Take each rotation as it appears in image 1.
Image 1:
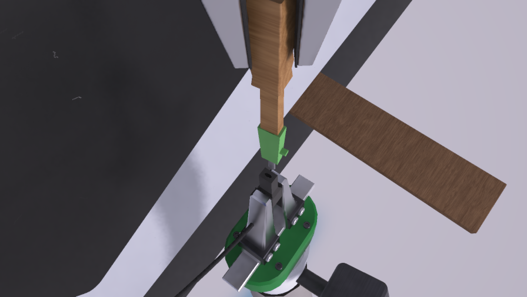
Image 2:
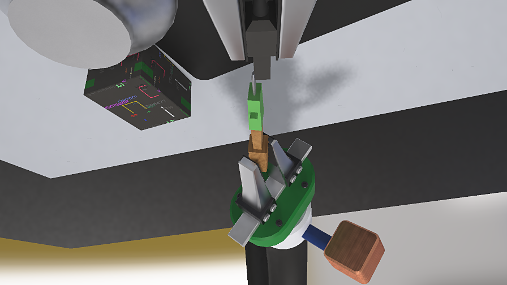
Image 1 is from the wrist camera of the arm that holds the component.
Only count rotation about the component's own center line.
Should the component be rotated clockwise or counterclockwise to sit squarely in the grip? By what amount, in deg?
30° counterclockwise
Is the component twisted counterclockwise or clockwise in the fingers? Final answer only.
clockwise
